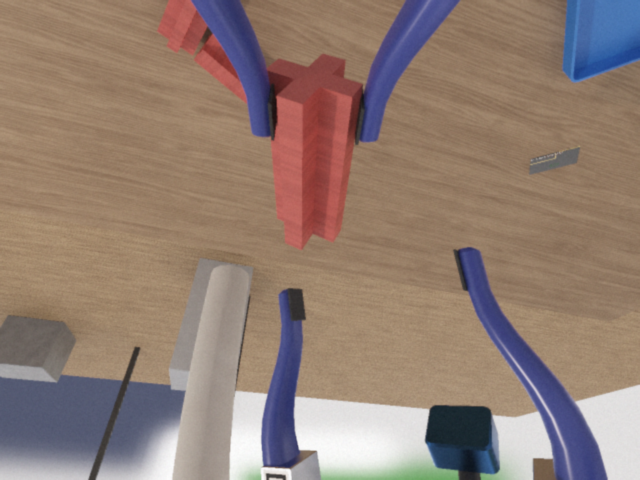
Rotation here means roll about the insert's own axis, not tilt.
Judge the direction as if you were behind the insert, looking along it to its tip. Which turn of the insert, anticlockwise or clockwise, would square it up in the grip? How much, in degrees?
anticlockwise, 26 deg
